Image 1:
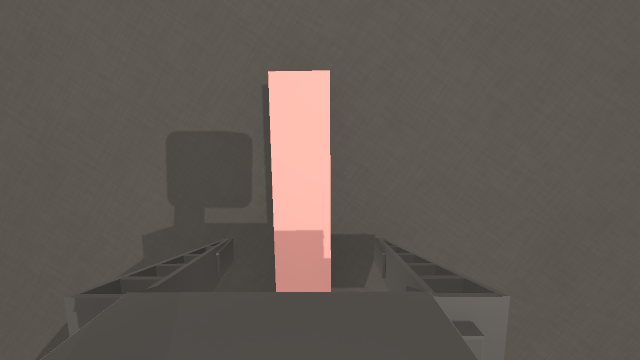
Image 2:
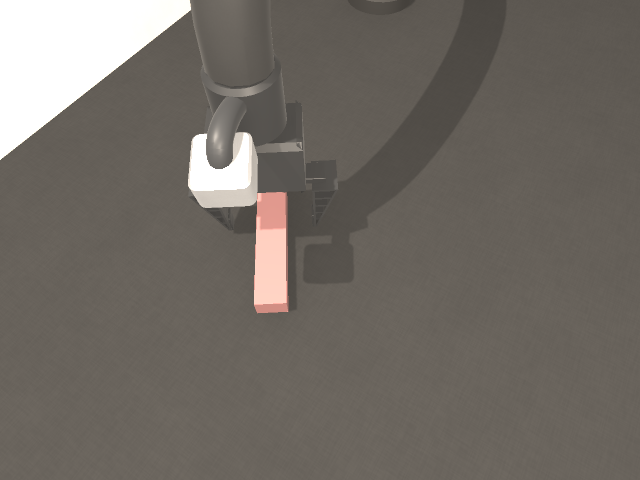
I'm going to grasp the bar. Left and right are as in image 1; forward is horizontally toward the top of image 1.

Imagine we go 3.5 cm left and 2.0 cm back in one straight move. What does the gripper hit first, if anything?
The bar
